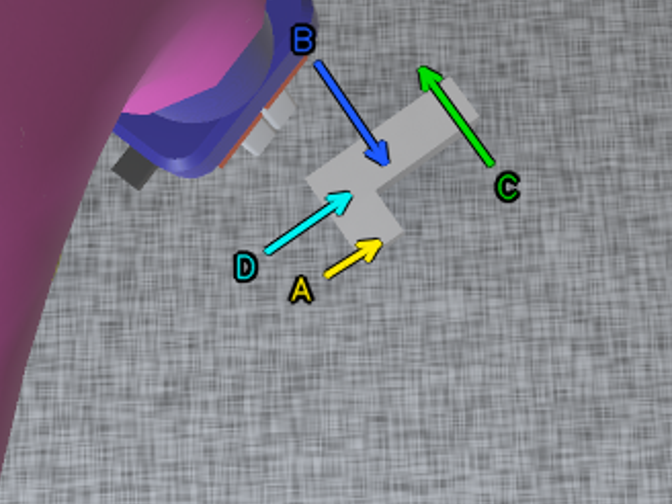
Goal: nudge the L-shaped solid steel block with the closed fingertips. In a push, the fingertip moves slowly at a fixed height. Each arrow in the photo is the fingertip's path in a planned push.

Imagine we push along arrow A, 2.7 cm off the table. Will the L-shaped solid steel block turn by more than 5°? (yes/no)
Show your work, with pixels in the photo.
The push goes from (327, 274) to (377, 243).
In the photo, it goes mostly right.
The center of mass is at (388, 167).
The push's line passes below the center of mass.
Pushing right, below the center of mass, turns it counterclockwise.
Answer: yes
